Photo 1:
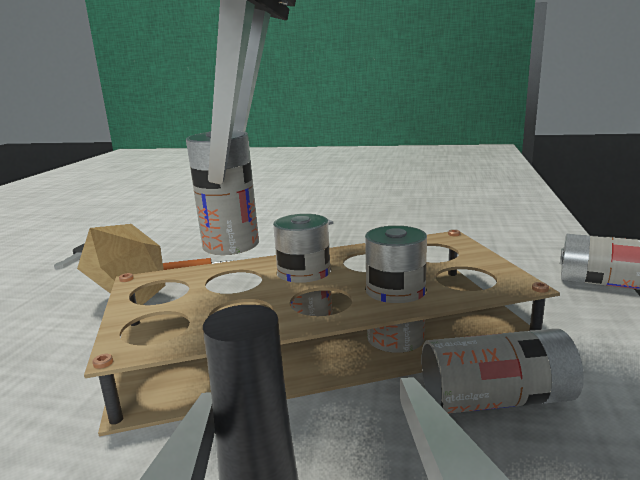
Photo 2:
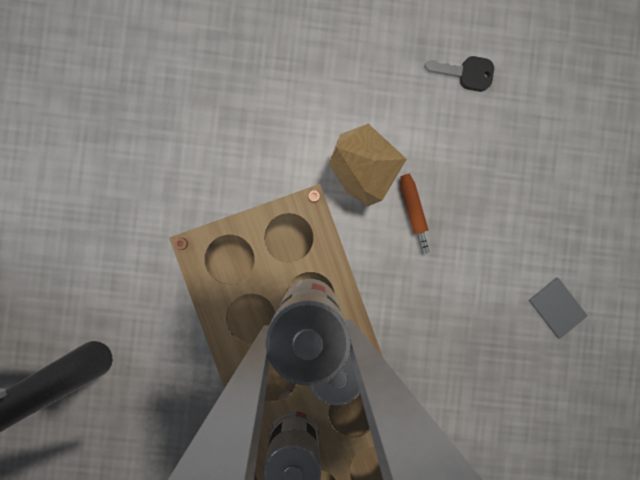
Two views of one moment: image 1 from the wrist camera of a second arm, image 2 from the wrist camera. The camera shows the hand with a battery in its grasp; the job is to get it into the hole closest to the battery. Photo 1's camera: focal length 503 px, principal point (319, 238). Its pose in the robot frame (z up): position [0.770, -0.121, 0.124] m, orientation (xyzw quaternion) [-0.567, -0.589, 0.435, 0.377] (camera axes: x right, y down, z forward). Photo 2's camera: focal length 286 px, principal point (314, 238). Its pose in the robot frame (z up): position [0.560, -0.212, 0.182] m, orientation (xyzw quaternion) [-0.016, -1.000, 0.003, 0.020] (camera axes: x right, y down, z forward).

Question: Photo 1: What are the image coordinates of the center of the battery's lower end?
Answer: (231, 244)
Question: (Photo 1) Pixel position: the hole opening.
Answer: (233, 281)
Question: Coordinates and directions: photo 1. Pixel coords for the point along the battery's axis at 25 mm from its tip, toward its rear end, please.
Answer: (224, 192)
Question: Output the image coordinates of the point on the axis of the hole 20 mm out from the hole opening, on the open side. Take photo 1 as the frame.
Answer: (229, 241)
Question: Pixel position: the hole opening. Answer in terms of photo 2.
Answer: (310, 296)
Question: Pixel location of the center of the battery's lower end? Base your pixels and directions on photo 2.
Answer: (310, 305)
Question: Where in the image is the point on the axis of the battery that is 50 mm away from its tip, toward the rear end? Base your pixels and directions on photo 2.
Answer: (307, 343)
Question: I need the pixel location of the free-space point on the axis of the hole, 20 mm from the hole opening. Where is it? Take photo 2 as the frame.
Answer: (311, 304)
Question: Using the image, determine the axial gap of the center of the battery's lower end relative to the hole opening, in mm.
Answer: 18.8 mm
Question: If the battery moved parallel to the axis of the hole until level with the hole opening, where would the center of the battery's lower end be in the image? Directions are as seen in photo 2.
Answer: (309, 298)
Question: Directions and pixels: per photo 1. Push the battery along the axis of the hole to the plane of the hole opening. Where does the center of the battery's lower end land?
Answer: (235, 281)
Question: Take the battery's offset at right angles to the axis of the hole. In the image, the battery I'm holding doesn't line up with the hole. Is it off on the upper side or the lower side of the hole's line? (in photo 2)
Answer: lower
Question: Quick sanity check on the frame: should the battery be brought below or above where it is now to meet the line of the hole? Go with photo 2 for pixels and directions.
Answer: Above
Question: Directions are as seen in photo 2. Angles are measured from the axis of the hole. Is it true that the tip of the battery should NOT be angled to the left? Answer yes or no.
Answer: no
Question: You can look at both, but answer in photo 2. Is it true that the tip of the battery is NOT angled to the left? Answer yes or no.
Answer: yes
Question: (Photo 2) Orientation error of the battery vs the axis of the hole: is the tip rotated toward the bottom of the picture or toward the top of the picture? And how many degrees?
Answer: 0.0 degrees
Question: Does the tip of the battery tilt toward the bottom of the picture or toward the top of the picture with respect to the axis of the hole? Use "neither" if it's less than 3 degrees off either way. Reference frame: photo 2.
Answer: neither
